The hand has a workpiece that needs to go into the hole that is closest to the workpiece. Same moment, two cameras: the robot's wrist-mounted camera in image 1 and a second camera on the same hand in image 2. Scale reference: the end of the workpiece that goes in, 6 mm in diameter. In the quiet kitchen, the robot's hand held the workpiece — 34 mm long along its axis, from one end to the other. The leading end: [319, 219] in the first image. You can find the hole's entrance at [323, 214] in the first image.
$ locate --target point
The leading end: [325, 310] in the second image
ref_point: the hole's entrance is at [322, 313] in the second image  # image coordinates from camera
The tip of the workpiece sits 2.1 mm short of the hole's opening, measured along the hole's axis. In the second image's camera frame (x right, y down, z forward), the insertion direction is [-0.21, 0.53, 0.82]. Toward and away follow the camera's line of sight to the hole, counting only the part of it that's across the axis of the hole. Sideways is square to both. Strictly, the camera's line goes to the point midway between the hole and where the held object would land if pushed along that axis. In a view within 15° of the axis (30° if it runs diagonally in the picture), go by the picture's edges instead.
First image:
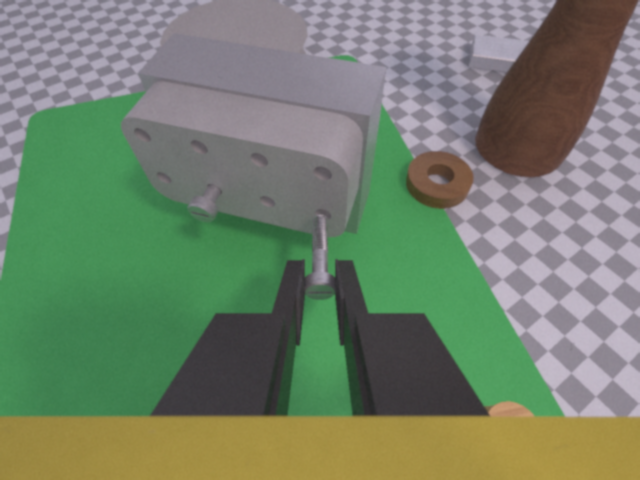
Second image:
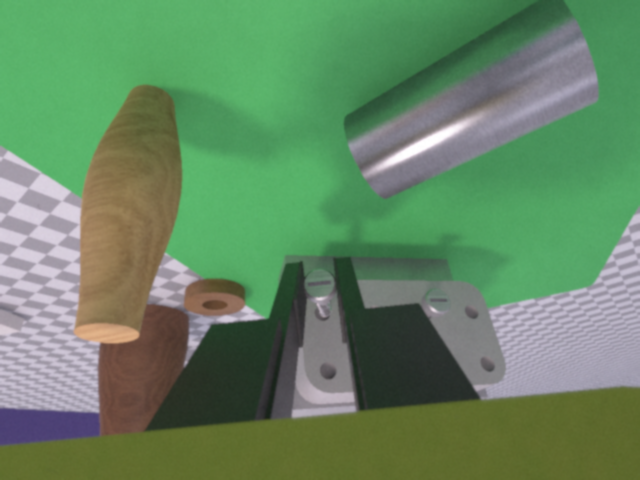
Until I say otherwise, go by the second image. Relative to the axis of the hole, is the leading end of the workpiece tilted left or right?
right

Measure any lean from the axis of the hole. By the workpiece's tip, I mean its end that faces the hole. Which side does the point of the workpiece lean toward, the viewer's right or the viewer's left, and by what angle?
The viewer's right, 11°

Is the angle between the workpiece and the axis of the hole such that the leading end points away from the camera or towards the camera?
away

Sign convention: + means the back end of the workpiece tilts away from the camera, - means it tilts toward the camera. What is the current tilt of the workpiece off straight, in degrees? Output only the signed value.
-14

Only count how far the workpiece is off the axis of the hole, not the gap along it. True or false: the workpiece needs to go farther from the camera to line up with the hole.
False

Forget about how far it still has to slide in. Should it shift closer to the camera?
Yes
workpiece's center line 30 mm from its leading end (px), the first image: [319, 282]
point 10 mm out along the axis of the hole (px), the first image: [315, 234]
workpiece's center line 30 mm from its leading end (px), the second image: [320, 287]
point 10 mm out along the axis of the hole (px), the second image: [327, 304]
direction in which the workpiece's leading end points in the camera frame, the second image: [0.07, 0.43, 0.90]
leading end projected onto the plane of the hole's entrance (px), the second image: [323, 311]
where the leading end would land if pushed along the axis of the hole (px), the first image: [321, 215]

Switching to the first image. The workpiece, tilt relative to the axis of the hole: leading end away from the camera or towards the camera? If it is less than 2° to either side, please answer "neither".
away
